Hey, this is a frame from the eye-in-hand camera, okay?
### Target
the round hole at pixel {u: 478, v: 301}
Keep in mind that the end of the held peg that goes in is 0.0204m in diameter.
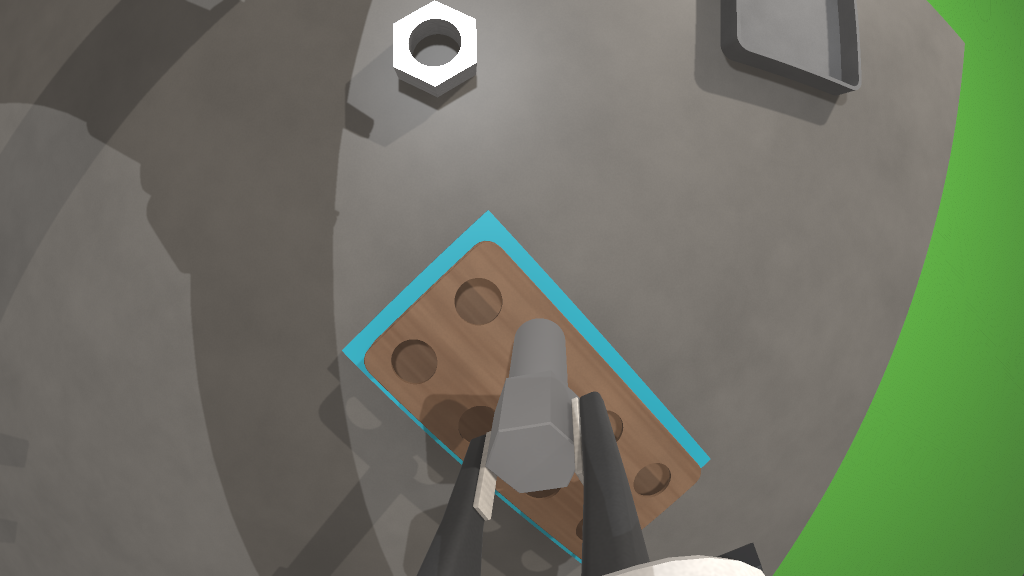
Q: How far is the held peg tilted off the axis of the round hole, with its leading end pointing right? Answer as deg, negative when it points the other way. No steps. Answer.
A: 9.4

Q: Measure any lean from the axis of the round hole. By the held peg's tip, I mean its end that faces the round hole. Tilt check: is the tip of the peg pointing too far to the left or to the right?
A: right

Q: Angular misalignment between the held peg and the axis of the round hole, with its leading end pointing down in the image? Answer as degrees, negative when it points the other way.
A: -13.8

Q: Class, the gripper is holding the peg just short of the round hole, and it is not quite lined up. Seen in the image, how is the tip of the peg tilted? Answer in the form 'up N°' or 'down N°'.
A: up 13.8°

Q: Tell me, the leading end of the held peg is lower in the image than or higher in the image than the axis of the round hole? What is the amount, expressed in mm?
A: Lower, 11.3 mm

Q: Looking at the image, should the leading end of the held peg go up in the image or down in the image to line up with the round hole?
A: Up

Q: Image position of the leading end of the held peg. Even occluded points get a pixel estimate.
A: (539, 339)

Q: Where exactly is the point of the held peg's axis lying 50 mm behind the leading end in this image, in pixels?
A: (536, 412)

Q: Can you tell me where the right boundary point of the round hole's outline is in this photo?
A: (502, 301)

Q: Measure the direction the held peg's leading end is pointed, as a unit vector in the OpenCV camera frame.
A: [0.07, -0.38, 0.92]

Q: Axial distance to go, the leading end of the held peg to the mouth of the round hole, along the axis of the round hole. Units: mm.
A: Can't tell exactly when looking along the axis: roughly 10 to 33 mm. A side view would help.

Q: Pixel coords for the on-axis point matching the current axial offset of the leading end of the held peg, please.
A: (480, 312)

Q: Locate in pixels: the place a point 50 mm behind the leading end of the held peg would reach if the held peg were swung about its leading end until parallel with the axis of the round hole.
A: (564, 377)

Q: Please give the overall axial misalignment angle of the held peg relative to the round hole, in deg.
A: 16.8°
